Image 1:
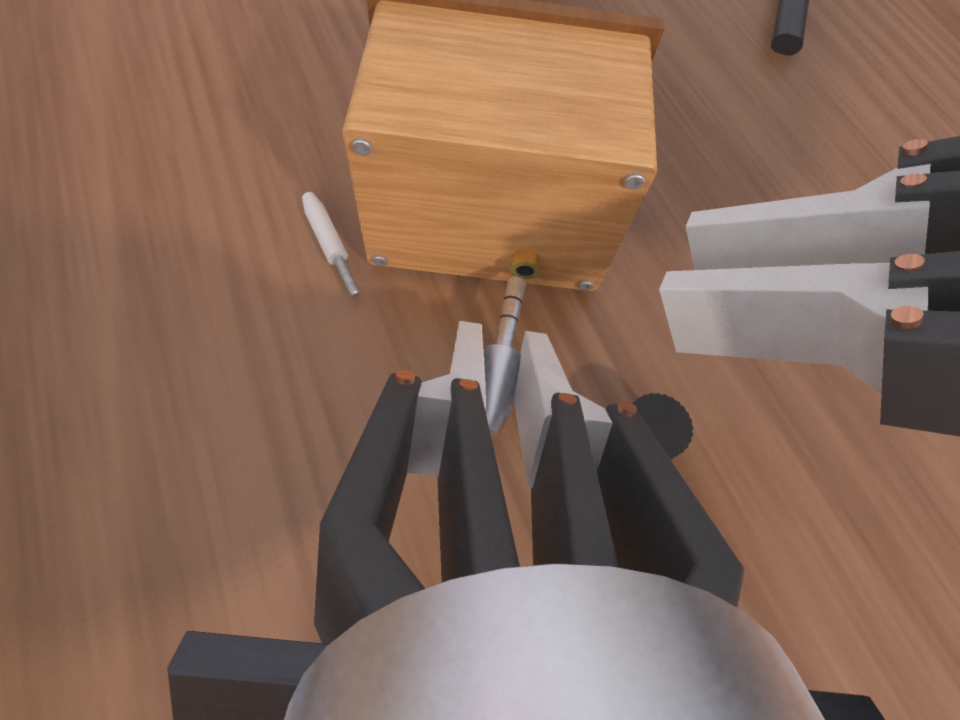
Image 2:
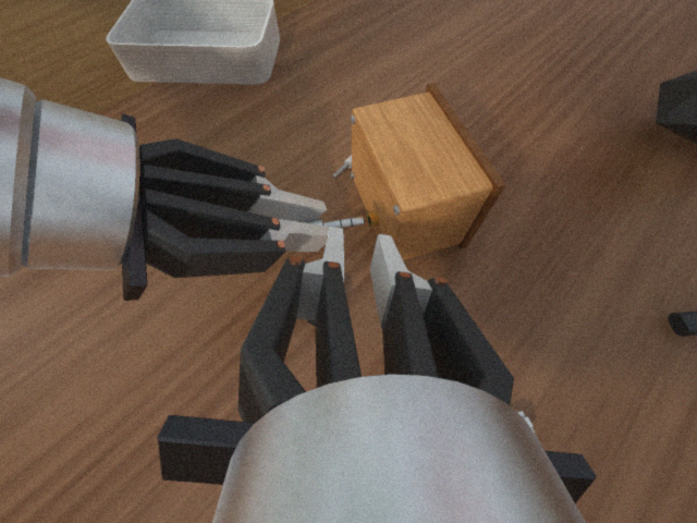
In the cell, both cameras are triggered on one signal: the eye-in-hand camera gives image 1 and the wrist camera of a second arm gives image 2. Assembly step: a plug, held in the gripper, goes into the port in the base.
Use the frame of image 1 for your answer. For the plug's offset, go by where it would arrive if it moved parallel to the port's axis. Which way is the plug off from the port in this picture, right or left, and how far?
Left, 2.4 mm
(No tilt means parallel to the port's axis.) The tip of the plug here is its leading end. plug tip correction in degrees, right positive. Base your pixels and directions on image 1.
-6.2
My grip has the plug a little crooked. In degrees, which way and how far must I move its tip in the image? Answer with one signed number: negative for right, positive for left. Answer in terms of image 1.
6.2°
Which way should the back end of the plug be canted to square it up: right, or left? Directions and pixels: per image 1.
It should be canted right.
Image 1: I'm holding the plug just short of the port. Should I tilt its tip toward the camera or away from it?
Toward the camera.
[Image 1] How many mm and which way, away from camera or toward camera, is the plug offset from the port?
1.2 mm away from the camera.
